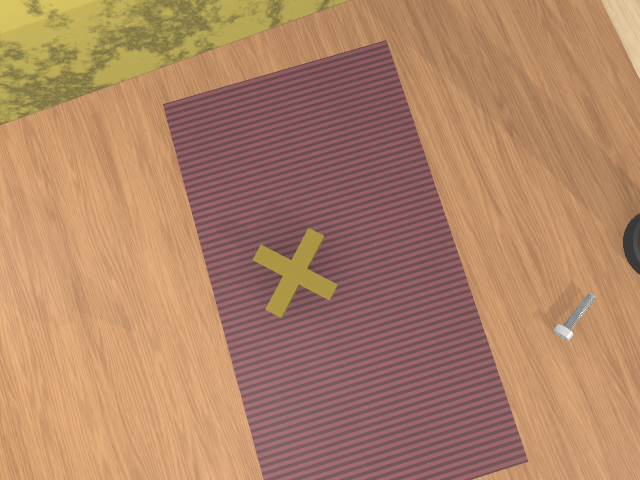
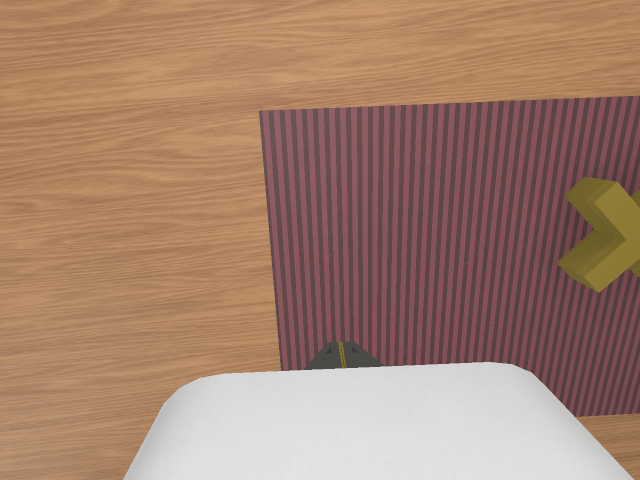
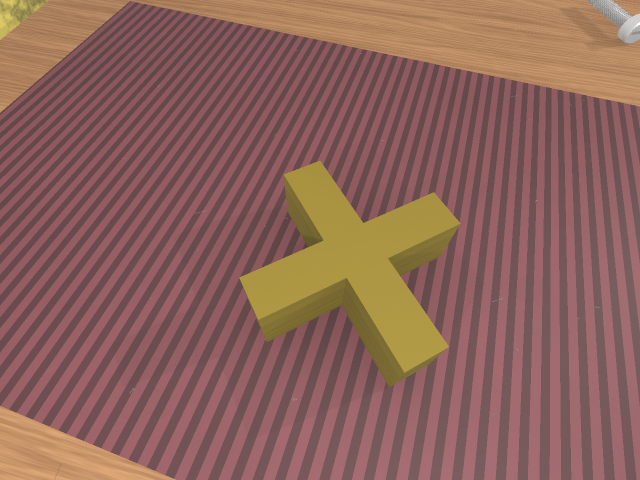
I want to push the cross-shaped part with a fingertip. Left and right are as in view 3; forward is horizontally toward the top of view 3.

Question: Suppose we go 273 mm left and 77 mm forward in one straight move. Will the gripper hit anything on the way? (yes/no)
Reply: no
